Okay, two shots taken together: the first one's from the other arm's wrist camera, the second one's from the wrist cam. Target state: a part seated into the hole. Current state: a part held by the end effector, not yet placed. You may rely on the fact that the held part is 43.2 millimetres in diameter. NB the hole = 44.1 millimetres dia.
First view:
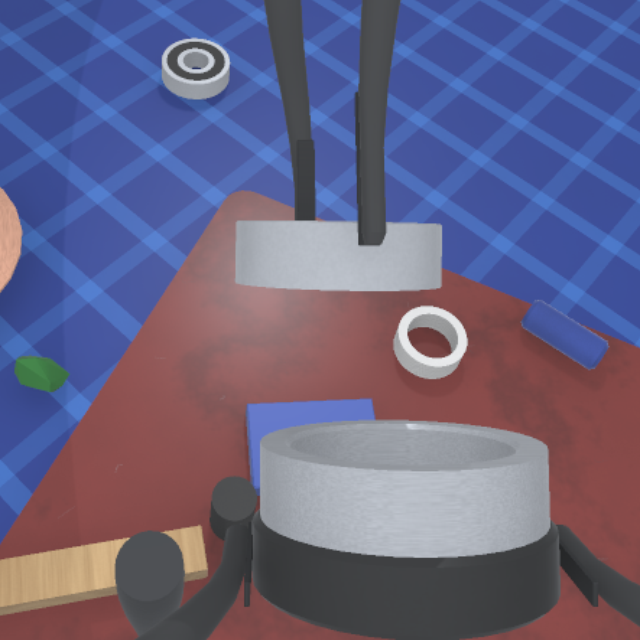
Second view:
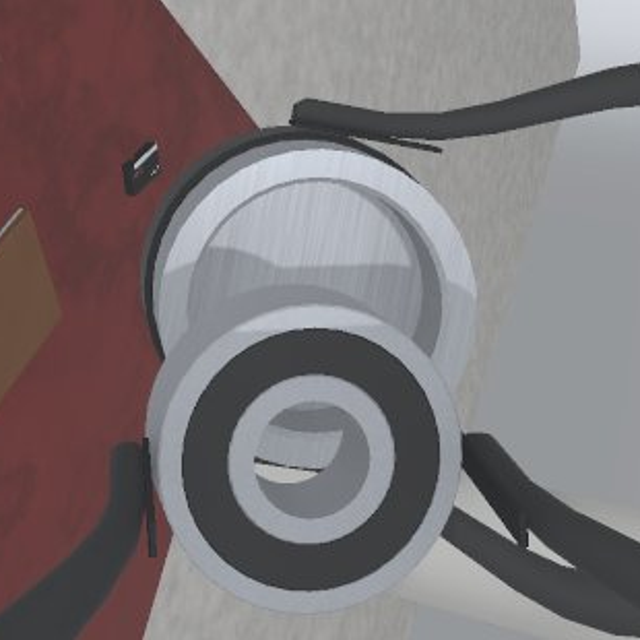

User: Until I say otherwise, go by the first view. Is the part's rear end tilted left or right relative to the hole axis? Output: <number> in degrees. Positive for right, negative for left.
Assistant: 1

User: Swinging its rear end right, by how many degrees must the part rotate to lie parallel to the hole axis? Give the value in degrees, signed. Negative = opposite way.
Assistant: -1

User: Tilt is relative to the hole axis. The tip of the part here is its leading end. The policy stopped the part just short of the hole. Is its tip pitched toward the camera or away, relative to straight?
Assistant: Its tip is pitched away from the camera.

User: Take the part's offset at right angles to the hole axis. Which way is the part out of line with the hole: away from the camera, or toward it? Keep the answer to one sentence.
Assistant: It is out of line away from the camera.

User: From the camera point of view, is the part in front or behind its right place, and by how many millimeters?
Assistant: Behind, 7 mm

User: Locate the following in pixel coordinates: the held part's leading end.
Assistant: [337, 283]

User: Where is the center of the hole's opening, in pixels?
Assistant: [400, 441]

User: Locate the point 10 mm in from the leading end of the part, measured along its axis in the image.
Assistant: [338, 236]

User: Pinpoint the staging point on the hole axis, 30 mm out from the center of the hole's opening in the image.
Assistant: [398, 289]

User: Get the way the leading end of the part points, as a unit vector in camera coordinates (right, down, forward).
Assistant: [-0.02, 1.00, -0.03]

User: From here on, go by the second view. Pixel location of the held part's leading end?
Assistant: [289, 428]

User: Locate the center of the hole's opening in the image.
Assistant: [318, 309]

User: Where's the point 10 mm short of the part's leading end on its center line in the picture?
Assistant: [306, 452]

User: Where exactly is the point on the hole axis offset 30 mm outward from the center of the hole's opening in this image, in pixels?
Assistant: [360, 359]

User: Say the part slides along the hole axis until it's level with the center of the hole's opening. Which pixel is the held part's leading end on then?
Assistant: [256, 366]

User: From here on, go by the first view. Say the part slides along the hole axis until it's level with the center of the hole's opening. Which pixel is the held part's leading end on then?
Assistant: [338, 434]
